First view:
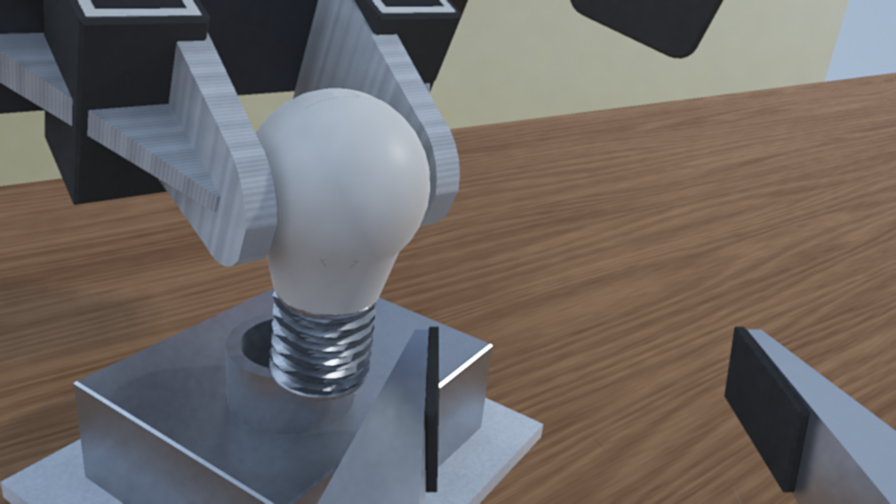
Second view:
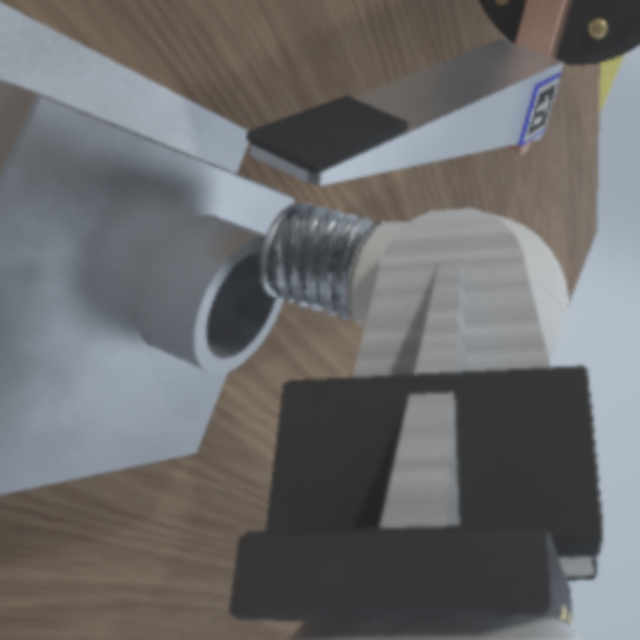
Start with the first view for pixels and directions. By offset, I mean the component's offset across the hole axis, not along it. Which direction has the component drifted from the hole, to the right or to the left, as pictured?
It has drifted to the right.
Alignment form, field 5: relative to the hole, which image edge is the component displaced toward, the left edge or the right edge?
Right edge
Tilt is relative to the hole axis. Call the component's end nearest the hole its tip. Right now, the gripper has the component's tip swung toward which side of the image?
Left
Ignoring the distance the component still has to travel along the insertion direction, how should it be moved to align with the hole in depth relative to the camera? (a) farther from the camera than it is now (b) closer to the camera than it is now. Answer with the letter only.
a
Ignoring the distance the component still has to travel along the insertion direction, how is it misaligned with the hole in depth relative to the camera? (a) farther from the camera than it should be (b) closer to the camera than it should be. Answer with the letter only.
b
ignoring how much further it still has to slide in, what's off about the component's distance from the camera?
it's too close
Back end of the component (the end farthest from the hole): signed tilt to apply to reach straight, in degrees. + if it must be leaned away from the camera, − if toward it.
3°
